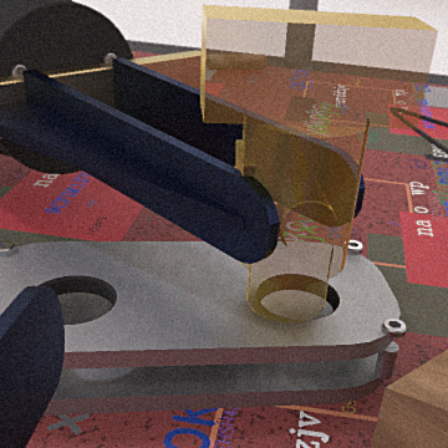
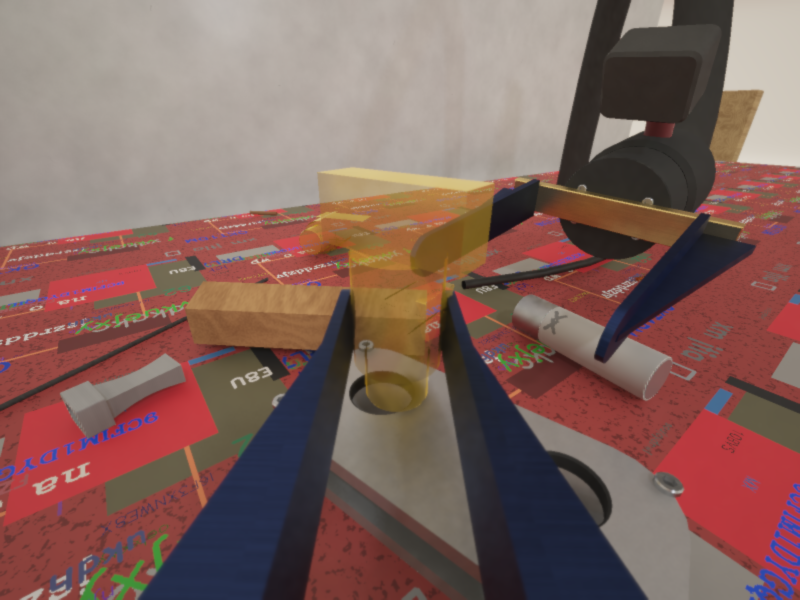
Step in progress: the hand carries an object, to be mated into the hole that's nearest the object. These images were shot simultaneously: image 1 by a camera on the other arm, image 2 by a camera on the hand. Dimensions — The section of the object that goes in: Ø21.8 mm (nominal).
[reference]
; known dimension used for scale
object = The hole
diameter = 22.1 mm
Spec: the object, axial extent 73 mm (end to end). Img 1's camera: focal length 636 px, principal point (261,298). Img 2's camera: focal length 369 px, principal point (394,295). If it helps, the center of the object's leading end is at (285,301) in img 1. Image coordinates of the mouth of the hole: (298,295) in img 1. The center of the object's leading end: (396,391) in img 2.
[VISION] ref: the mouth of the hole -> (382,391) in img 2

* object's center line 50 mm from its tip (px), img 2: (398,258)
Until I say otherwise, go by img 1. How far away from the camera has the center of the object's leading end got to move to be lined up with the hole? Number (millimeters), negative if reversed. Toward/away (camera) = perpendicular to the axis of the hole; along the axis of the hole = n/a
4
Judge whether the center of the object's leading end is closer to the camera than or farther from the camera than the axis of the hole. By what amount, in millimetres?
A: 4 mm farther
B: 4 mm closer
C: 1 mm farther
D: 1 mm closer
B
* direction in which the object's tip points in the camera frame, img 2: [-0.01, 0.90, 0.44]
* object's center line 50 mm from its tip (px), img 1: (305,124)
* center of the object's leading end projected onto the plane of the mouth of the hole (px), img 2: (396,391)
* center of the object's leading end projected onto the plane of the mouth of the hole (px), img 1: (285,302)
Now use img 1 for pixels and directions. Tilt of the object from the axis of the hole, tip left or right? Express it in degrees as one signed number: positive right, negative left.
0
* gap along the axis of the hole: 0 mm
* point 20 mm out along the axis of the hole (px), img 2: (381,343)
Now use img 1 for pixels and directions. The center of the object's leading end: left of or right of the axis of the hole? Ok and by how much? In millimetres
left, 3 mm
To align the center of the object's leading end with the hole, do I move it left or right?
right
